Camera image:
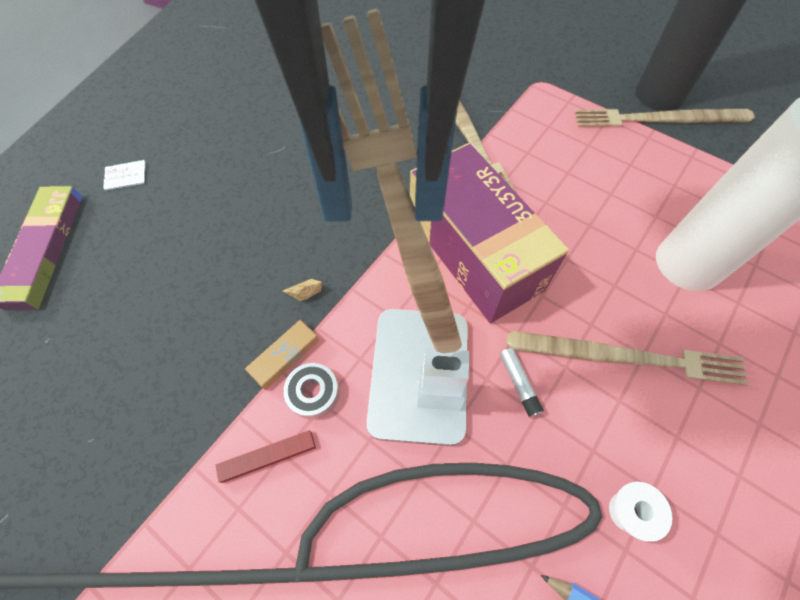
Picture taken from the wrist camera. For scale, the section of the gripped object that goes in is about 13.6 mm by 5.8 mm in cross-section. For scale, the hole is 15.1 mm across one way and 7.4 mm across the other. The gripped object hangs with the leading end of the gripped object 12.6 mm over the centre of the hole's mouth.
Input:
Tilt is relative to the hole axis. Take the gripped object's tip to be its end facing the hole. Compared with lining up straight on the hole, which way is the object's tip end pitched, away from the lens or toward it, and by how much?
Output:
Toward the lens, 4°
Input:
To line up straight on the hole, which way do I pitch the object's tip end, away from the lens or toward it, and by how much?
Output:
Away from the lens, 4°
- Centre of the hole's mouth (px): [446, 363]
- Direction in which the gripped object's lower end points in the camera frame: [0.24, 0.54, 0.80]
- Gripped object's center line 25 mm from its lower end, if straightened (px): [454, 329]
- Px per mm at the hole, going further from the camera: 1.9
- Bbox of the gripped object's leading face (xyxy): [441, 345, 457, 353]
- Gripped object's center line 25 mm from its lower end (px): [440, 323]
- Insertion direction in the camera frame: [0.01, 0.45, 0.89]
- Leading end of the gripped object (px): [449, 349]
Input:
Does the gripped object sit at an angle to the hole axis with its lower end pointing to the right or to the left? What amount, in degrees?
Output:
15° right
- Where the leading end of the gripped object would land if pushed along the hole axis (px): [447, 358]
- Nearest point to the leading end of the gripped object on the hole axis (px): [448, 354]
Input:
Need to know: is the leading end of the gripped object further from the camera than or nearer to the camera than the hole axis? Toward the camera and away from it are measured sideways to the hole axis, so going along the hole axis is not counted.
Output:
Further
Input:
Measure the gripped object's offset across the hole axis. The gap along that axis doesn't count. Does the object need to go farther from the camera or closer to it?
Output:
Closer to the camera, by 3 mm.
